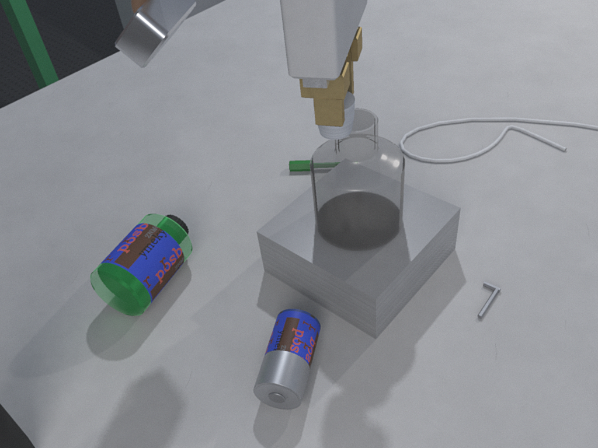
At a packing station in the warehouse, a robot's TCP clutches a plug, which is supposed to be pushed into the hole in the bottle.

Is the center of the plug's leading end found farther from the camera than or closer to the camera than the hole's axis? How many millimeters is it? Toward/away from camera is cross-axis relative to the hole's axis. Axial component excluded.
12.6 mm closer
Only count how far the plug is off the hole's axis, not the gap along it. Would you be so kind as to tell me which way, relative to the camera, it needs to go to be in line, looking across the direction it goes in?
Away from the camera
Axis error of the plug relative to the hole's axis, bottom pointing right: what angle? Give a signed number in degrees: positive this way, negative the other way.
0.0
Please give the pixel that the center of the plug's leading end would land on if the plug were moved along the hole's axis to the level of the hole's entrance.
(335, 131)
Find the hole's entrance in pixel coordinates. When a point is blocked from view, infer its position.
(355, 120)
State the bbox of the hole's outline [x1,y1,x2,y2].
[336, 109, 375, 131]
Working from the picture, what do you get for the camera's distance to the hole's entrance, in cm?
39.7 cm
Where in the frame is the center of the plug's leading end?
(335, 130)
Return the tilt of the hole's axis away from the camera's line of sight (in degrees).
56.6
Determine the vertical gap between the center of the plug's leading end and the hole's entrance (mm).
1.2
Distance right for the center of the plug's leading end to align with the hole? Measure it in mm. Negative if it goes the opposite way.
13.7
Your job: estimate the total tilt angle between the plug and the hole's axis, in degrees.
0.0
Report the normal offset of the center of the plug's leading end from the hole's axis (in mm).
18.7
